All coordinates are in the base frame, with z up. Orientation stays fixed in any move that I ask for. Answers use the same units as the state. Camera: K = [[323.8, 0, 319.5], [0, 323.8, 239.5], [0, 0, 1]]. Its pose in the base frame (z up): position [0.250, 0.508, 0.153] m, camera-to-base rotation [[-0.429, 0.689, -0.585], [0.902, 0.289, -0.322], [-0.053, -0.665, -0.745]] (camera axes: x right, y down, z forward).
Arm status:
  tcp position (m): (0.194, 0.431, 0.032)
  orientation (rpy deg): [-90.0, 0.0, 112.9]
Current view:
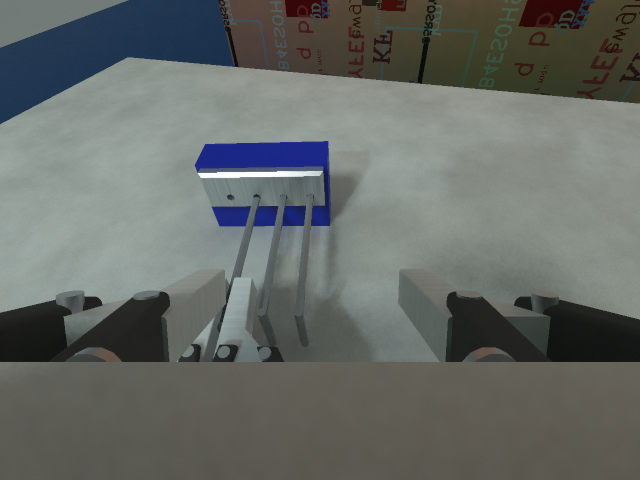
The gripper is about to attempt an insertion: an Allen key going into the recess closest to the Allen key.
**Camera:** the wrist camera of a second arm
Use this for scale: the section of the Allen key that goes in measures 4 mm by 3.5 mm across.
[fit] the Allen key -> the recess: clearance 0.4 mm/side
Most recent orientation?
[-90.0, 0.0, 112.9]

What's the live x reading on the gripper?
0.194 m
